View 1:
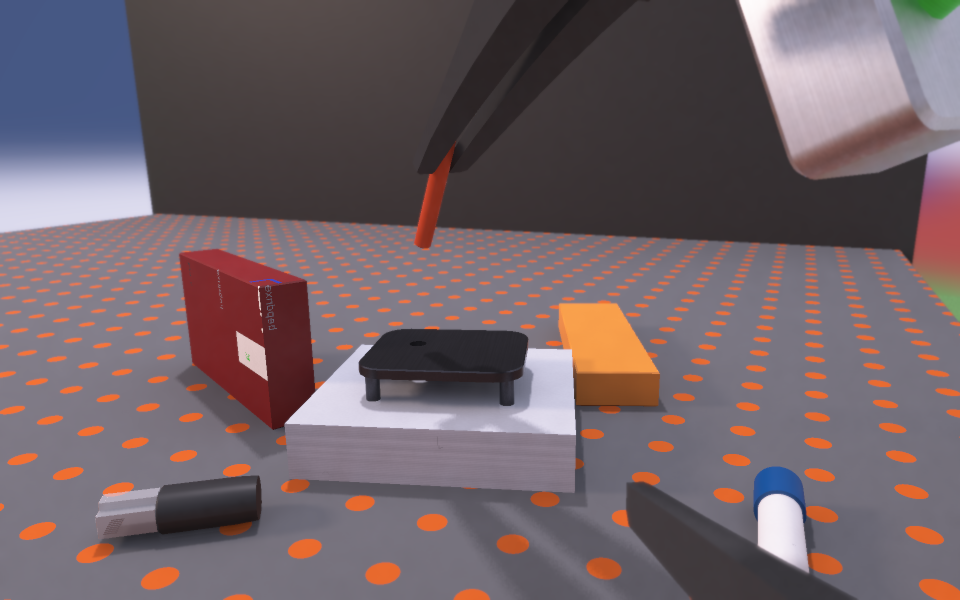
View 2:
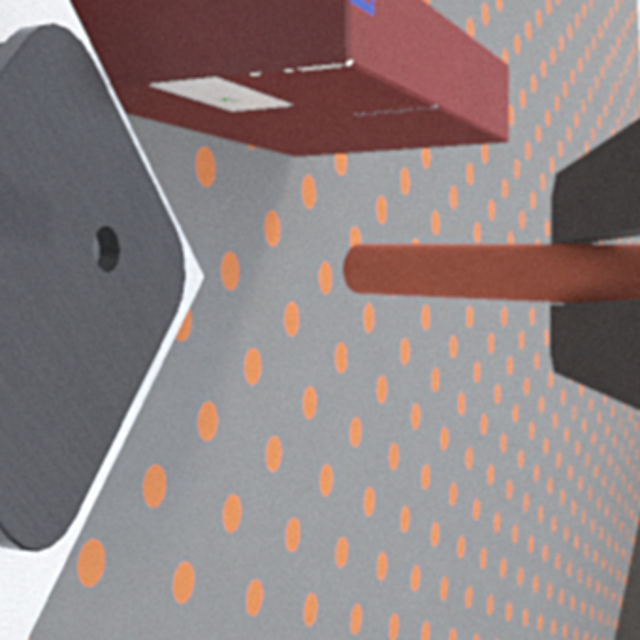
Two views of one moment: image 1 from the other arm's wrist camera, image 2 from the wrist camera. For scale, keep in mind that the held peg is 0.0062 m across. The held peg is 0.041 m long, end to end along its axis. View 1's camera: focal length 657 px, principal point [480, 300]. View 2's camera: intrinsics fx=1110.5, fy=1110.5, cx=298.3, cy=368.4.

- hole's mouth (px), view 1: [418, 343]
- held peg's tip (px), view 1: [422, 245]
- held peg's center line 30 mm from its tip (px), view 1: [440, 167]
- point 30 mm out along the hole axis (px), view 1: [415, 264]
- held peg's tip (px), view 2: [357, 268]
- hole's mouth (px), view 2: [107, 249]
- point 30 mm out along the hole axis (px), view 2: [307, 242]
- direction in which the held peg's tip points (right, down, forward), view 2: [-0.70, -0.08, 0.71]
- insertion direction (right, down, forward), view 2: [-0.91, -0.02, 0.41]
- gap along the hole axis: 37 mm
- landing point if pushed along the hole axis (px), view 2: [107, 274]
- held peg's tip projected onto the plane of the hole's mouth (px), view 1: [425, 341]
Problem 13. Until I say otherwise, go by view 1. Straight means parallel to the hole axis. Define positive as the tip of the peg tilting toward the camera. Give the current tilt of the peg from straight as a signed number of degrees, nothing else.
-17
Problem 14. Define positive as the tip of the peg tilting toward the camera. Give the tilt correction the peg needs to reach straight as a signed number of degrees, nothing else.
17
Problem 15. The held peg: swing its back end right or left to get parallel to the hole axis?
left
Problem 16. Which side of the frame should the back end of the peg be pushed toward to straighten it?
Left
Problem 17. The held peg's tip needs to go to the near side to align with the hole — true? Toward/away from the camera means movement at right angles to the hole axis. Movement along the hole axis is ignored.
yes
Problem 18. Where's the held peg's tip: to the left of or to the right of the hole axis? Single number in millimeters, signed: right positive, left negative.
3
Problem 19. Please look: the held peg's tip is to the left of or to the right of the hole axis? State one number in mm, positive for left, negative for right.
-3
